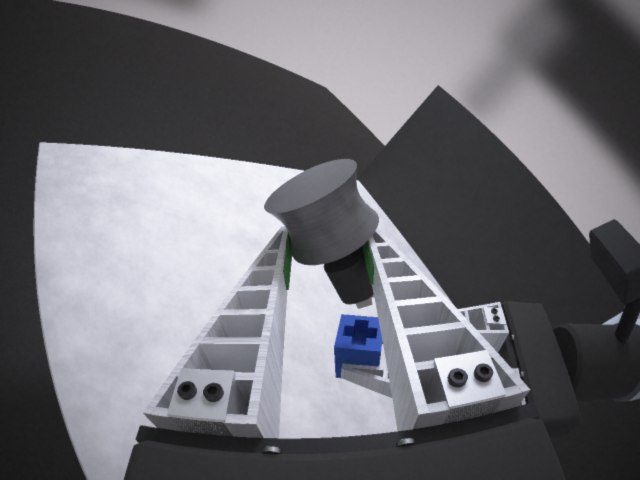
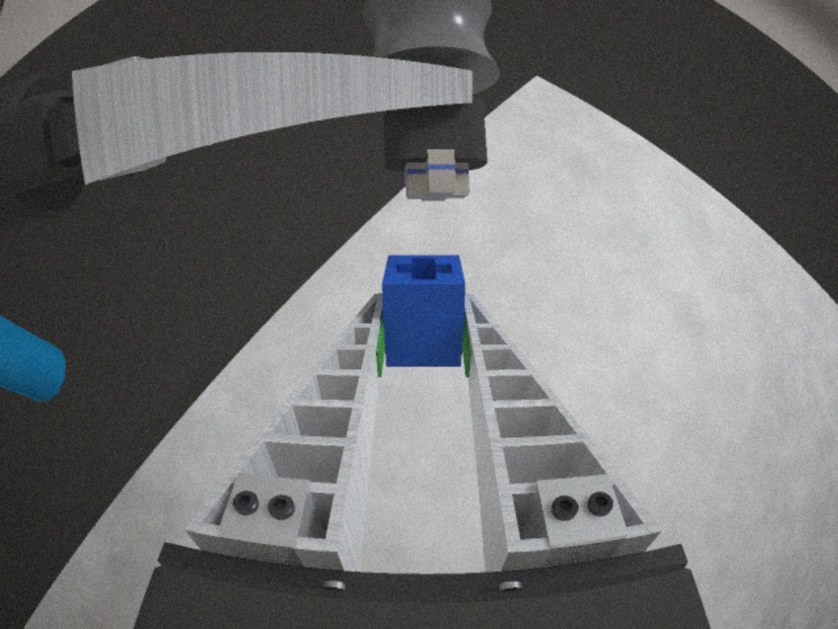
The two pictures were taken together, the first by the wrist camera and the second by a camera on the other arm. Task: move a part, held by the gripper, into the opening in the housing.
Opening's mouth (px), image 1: (360, 331)
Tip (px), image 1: (364, 295)
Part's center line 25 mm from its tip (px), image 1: (349, 264)
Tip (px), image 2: (437, 197)
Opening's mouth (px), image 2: (423, 268)
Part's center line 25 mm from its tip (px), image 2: (434, 130)
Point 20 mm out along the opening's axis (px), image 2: (423, 217)
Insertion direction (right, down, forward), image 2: [0.00, 0.88, 0.48]
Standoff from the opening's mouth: 28.2 mm
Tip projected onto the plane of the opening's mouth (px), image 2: (436, 270)
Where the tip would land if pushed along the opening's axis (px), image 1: (363, 326)

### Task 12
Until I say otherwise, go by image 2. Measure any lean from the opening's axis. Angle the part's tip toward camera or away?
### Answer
away

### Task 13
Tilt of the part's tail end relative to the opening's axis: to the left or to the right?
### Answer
Left

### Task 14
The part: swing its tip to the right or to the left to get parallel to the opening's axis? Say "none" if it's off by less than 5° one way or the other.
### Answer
none

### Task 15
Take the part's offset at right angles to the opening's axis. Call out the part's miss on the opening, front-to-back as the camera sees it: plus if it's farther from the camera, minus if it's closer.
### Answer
-1.7 mm

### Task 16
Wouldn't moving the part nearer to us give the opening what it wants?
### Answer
No

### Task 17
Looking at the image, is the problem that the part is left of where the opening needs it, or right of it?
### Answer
It's right of it.

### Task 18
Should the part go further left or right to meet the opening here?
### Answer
left

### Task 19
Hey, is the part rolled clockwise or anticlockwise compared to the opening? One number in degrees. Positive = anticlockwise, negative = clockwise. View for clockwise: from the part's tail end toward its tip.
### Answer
8

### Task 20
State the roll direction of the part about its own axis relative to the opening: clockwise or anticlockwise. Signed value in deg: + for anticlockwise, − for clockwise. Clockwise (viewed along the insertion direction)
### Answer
8

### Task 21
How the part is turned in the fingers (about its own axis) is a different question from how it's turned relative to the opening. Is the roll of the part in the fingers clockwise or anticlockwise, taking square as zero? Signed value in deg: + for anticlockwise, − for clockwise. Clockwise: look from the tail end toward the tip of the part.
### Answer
-5

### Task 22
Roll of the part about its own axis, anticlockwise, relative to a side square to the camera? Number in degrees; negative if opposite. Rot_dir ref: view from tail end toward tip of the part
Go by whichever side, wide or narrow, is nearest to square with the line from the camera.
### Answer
10
